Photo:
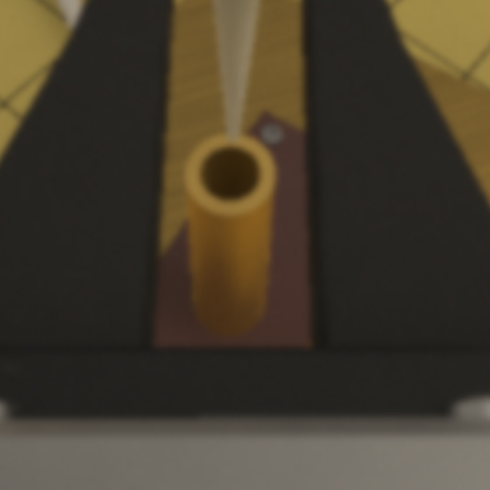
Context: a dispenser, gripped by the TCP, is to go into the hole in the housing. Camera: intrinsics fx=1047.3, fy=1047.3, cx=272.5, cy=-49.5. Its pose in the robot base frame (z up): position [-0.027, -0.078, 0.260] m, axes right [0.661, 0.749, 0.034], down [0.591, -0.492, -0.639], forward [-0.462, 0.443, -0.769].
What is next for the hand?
It's lined up and straight, so slide it straight in.
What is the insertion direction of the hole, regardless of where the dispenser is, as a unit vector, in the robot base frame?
[0.00, 0.00, -1.00]
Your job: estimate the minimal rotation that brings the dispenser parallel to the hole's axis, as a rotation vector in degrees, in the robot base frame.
[2, 1, 0]
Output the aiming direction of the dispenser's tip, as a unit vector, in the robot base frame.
[0.02, -0.03, -1.00]
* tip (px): [233, 138]
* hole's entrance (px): [230, 173]
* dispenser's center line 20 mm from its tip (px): [234, 63]
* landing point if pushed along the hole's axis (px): [232, 170]
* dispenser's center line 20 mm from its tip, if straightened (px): [233, 67]
